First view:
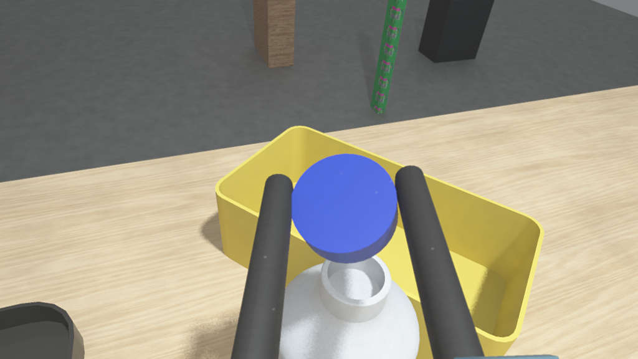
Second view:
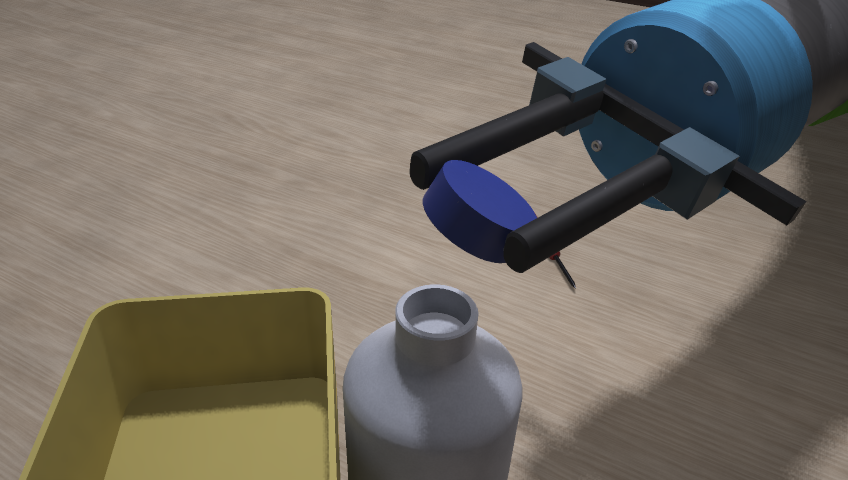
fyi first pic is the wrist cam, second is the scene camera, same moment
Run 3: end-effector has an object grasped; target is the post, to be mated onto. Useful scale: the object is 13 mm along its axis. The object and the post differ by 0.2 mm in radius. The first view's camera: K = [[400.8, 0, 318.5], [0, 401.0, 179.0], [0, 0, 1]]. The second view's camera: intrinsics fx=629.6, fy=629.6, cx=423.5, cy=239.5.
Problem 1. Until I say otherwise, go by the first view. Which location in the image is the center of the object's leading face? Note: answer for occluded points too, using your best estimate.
(347, 214)
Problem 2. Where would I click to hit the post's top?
(356, 274)
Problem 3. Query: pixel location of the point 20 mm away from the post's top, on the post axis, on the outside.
(362, 242)
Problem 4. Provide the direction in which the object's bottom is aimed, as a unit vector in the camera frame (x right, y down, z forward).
[0.21, 0.44, 0.87]
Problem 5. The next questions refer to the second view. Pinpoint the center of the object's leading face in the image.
(469, 225)
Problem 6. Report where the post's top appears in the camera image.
(437, 309)
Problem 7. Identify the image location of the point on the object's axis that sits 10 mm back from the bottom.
(486, 202)
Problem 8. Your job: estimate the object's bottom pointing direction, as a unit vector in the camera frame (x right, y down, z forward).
[-0.50, 0.73, 0.46]
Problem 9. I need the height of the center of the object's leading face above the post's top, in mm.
39 mm
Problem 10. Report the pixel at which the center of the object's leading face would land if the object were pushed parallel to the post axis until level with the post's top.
(461, 317)
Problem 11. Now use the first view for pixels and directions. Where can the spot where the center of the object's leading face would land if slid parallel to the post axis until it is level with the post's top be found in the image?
(337, 281)
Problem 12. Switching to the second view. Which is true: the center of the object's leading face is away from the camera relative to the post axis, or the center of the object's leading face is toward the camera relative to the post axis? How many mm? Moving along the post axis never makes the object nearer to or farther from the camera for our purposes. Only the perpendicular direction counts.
Toward, 3 mm
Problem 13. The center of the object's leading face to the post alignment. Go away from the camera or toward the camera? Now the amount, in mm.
Away, 3 mm
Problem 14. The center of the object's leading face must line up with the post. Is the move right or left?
Left
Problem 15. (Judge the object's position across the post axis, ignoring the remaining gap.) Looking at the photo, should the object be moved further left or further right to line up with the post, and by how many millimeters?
Further left, 9 mm
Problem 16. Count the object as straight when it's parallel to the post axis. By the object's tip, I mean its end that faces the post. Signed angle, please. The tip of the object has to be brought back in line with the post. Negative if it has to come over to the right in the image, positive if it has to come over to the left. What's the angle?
-28°
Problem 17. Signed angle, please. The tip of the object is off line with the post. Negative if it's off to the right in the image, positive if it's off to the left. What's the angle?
28°
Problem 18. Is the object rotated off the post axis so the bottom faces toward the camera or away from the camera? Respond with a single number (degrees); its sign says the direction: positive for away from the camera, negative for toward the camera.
-6
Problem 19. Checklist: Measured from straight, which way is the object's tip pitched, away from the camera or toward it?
The tip is pitched 6° toward the camera.
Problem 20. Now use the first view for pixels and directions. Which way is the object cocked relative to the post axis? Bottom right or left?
Right
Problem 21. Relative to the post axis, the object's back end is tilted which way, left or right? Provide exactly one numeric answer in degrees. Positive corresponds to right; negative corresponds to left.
-10
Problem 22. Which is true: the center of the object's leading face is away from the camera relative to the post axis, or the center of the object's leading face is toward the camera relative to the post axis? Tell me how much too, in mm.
Toward, 6 mm
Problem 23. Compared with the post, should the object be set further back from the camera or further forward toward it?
Further back
